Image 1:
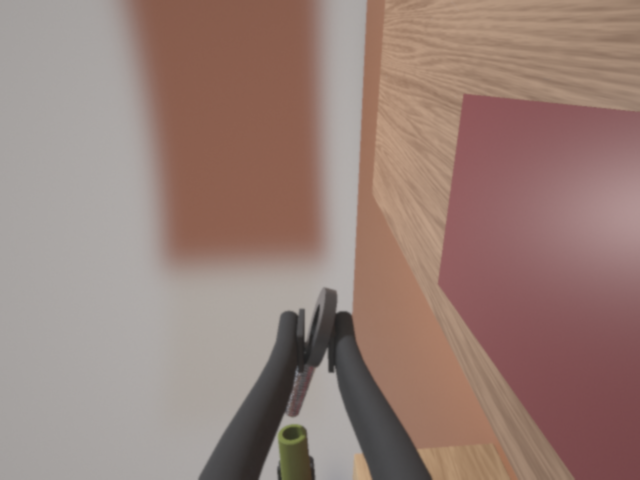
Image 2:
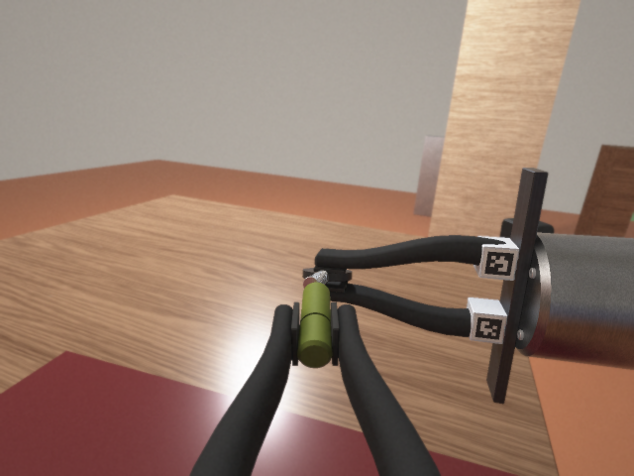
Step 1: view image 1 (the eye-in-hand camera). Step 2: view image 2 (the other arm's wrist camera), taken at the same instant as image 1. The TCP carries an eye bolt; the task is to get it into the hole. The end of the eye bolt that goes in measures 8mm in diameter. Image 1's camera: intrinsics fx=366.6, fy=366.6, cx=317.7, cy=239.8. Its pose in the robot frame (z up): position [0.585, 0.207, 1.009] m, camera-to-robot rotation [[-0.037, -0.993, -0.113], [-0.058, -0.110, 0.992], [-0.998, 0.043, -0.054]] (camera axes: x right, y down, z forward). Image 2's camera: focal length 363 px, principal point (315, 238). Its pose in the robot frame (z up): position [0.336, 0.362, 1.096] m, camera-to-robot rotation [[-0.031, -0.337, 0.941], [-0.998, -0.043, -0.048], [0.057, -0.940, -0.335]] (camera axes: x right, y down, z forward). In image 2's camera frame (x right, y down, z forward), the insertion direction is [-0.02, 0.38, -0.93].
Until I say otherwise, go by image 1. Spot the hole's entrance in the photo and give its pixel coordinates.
(292, 433)
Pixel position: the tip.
(290, 410)
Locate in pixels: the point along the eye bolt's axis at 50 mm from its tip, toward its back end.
(324, 313)
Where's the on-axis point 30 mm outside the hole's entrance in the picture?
(285, 367)
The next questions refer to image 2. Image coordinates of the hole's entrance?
(316, 293)
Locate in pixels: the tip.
(310, 284)
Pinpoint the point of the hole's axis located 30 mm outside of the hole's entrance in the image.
(317, 265)
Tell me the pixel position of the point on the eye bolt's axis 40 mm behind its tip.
(325, 275)
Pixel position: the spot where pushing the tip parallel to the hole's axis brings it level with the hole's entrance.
(309, 293)
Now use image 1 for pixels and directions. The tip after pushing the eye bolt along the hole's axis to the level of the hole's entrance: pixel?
(292, 428)
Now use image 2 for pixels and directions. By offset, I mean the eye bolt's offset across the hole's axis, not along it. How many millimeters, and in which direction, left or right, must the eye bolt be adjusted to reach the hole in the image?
3 mm, right
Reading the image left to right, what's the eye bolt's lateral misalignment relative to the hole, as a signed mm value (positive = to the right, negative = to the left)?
-3 mm
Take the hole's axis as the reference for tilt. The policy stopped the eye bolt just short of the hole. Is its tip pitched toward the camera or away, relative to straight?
Its tip is pitched toward the camera.
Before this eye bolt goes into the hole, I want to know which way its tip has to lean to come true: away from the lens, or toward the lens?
Away from the lens
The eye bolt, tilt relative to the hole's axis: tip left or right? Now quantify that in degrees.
Left, 12 deg
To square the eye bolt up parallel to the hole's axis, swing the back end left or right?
Left
